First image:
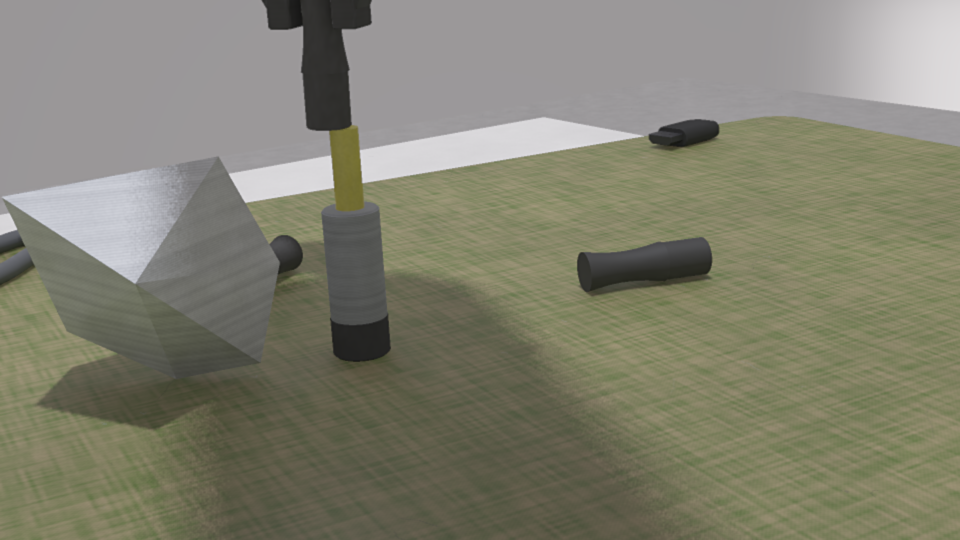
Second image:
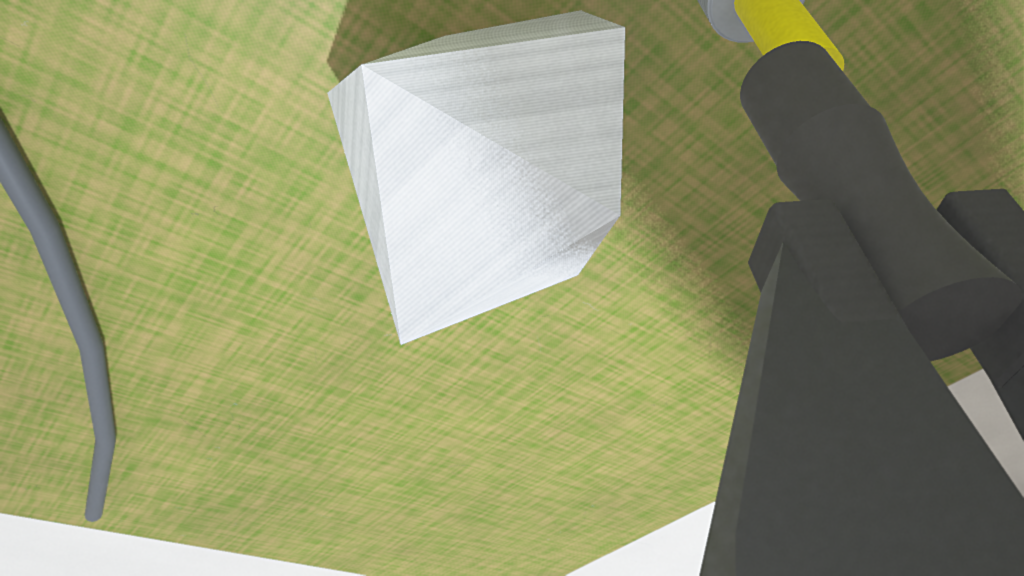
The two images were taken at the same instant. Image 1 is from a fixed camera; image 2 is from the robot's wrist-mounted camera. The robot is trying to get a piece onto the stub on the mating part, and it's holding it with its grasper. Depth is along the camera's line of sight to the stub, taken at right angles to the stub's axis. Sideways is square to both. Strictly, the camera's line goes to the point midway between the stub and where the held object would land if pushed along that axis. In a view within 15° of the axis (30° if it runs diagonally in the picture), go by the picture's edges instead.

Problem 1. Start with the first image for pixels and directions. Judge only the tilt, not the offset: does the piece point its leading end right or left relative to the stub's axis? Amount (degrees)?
left, 1 degree
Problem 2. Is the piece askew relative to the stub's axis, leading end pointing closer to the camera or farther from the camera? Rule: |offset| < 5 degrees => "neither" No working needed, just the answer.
neither
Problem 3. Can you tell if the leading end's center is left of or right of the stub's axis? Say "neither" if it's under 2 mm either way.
left
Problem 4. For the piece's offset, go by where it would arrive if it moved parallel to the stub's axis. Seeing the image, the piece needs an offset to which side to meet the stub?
The right
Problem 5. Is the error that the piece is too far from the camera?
Yes
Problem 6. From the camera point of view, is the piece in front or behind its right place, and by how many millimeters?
Behind, 1 mm
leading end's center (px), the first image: (329, 126)
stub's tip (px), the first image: (343, 127)
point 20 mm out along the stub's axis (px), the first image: (337, 51)
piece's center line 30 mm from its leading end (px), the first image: (321, 11)
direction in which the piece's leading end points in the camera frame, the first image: [0.03, 0.95, 0.30]
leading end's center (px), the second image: (784, 81)
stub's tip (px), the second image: (813, 74)
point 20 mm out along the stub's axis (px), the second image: (881, 171)
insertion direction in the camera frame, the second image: [-0.09, -0.75, 0.66]
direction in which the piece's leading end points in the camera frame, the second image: [-0.11, -0.74, 0.66]
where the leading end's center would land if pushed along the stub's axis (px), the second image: (783, 80)
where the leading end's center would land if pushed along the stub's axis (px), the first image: (329, 127)
